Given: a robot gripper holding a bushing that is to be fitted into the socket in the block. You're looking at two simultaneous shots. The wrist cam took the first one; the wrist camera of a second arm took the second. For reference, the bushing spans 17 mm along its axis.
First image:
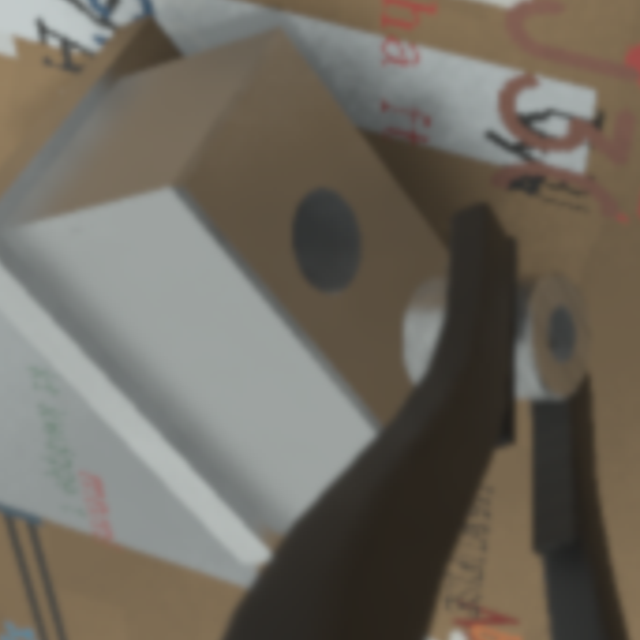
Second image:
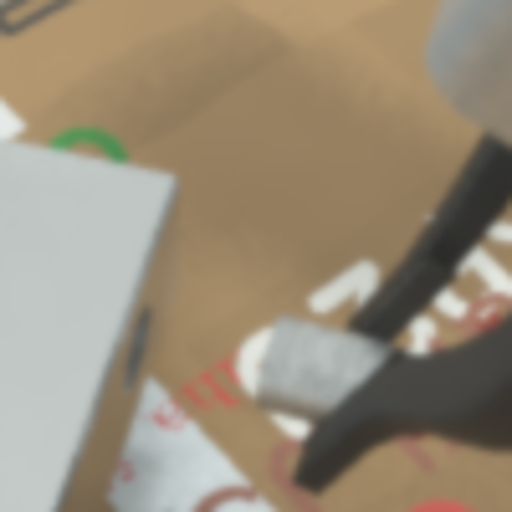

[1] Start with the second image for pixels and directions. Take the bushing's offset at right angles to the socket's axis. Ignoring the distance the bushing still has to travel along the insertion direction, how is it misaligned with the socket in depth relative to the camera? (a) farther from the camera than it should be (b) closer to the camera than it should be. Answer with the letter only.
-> b

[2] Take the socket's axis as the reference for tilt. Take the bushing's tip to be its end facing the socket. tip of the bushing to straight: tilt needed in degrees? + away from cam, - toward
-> -6°

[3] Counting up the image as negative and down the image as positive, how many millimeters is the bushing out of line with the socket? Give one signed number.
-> -2.9 mm

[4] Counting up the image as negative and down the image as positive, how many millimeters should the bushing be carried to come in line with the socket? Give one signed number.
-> +2.9 mm

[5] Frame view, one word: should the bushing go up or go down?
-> down
